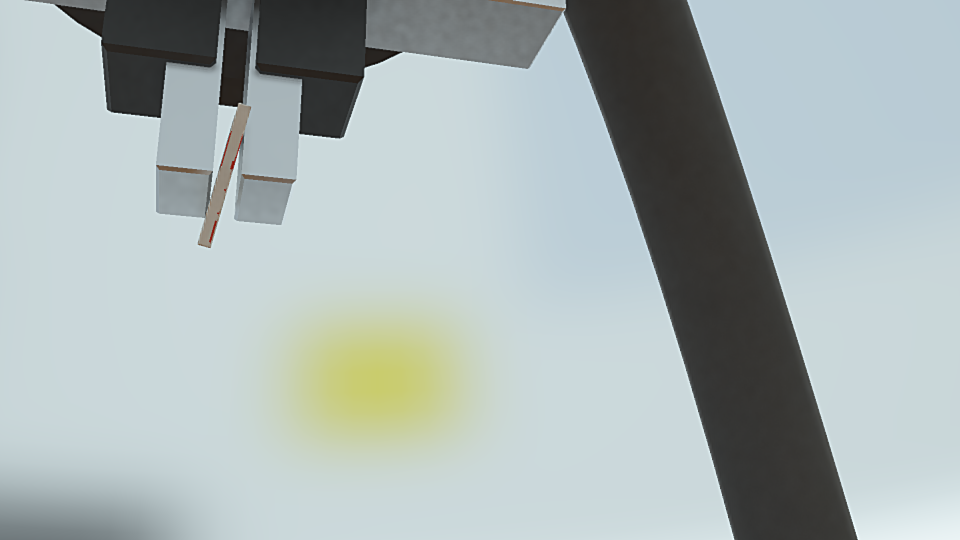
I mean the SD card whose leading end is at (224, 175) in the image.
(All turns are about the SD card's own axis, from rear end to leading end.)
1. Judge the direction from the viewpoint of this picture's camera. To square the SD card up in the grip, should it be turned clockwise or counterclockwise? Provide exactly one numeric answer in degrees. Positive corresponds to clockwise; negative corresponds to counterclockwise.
-11
